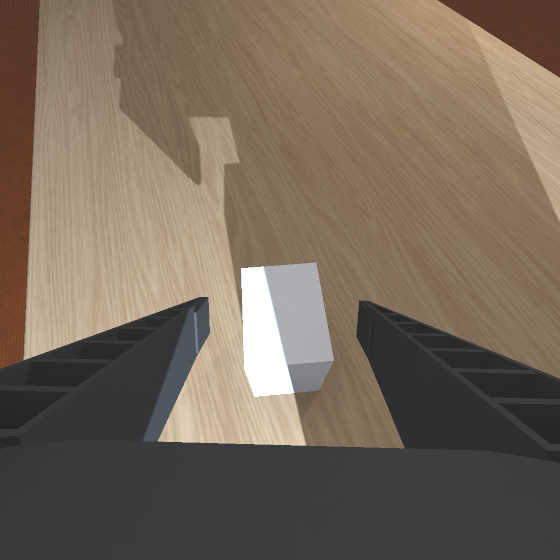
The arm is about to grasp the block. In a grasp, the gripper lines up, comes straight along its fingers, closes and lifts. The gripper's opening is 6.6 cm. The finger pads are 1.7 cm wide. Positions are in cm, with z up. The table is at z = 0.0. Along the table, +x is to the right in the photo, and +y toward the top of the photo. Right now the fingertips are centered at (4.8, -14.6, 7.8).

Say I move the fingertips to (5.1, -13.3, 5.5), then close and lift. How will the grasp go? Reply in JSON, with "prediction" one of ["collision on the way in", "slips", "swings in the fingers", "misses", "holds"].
{"prediction": "holds"}
